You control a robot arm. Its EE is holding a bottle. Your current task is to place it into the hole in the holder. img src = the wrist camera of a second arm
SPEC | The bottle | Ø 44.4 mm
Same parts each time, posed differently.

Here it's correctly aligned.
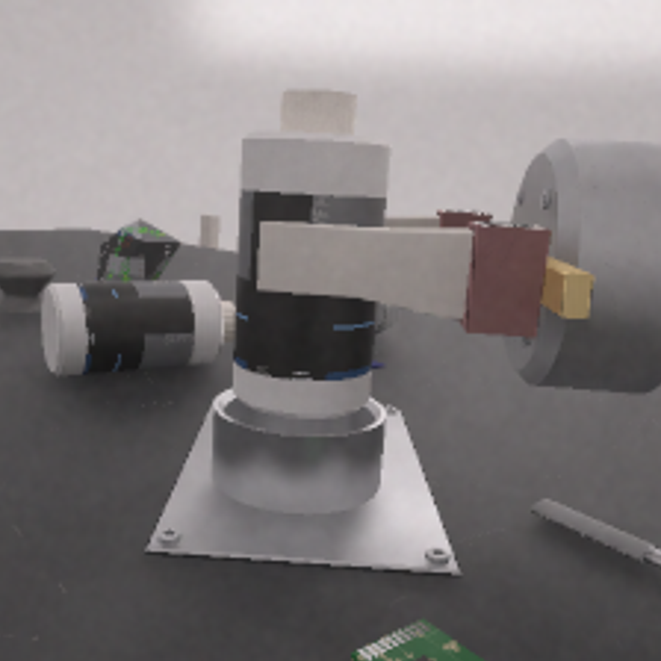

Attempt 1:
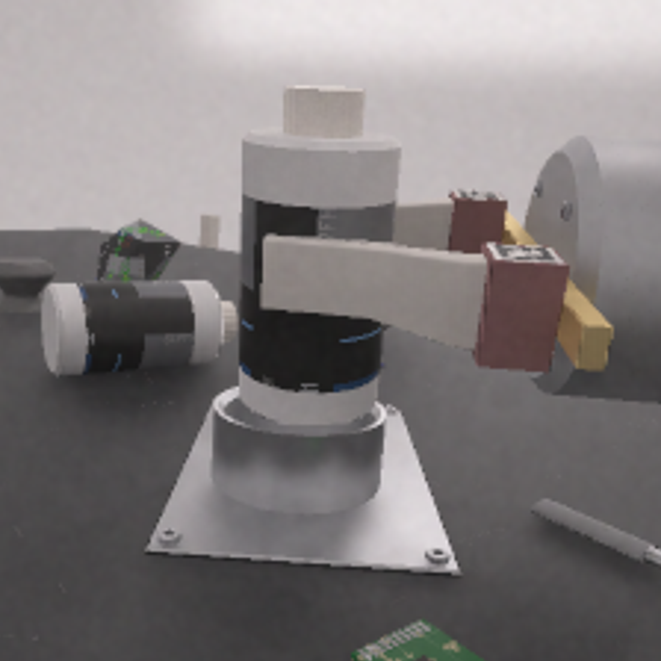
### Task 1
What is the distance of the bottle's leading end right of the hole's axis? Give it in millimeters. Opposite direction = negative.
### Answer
2.2

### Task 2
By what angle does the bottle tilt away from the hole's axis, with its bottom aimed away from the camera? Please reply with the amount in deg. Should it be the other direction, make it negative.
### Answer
9
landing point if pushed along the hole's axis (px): [306, 408]

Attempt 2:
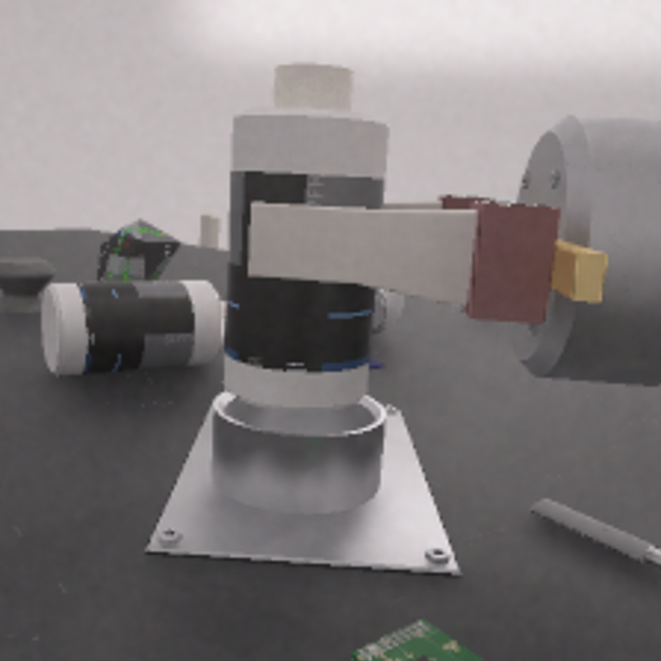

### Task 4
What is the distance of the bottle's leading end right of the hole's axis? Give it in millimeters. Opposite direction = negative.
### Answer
-1.9

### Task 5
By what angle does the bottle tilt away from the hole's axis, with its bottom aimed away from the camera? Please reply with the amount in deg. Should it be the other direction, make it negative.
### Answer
0
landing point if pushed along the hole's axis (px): [293, 415]

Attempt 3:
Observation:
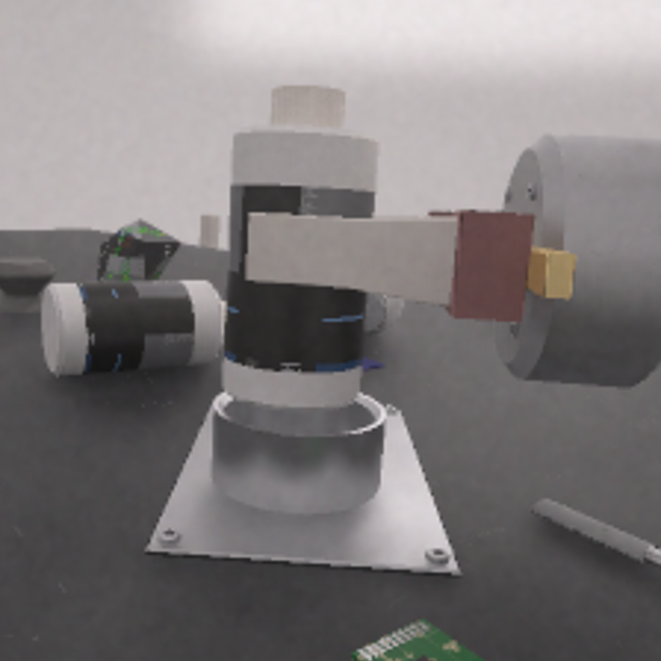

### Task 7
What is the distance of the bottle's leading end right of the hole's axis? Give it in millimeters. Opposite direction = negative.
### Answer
-3.3

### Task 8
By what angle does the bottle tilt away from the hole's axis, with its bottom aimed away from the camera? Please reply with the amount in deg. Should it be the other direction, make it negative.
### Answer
-2
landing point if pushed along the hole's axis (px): [289, 405]

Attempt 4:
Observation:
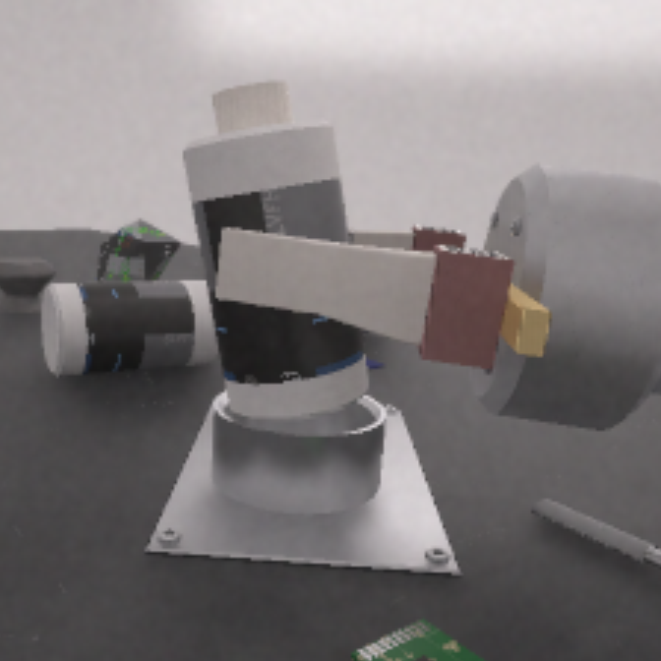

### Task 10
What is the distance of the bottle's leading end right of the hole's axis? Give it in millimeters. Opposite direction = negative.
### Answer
-0.1

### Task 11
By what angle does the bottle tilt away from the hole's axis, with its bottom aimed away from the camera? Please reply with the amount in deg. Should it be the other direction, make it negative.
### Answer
0
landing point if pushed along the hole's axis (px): [299, 412]

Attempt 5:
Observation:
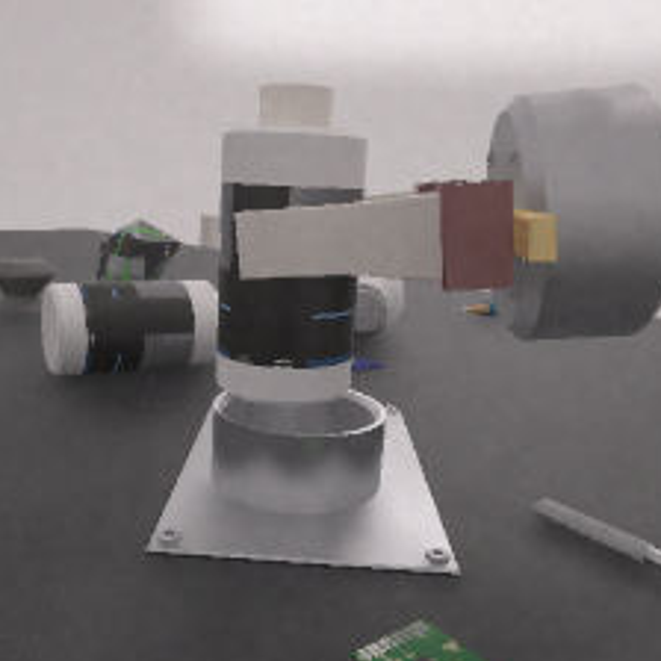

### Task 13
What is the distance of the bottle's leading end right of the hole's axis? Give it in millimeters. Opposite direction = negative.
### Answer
-5.8

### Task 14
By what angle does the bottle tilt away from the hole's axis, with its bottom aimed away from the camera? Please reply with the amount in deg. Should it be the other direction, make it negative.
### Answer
0
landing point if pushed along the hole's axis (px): [282, 399]

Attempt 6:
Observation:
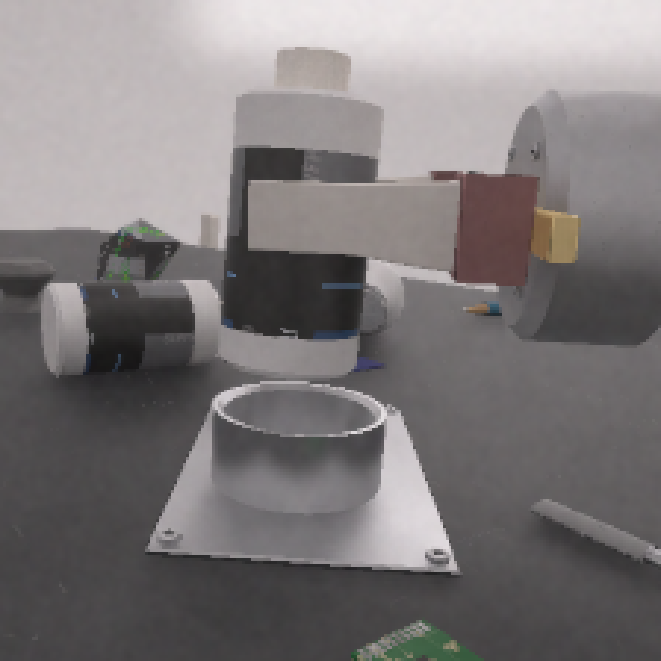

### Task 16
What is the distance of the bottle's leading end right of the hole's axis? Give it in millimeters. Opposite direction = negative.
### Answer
-5.0

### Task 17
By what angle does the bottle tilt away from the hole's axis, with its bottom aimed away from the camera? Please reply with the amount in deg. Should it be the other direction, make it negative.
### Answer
-2
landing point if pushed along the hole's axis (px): [284, 404]

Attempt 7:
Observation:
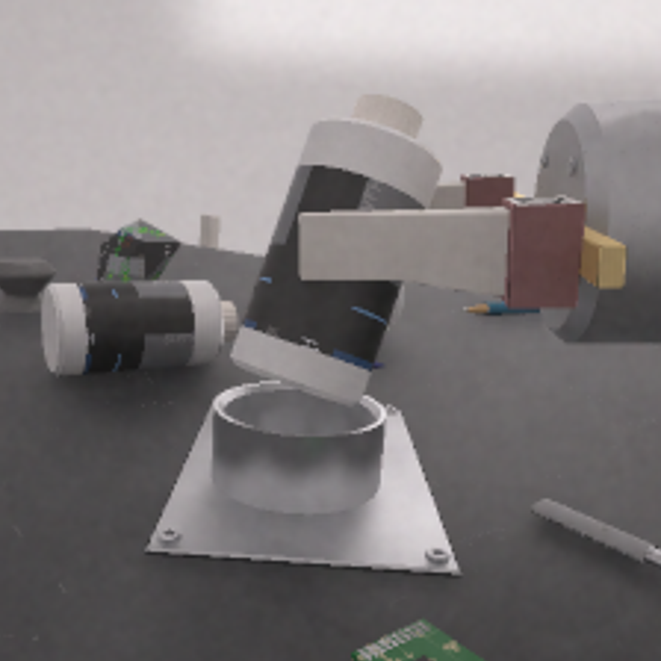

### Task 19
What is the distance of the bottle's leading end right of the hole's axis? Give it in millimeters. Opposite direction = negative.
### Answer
-2.6

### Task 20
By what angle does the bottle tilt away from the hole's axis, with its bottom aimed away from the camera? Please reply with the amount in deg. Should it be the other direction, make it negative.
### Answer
-14
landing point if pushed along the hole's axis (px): [291, 406]
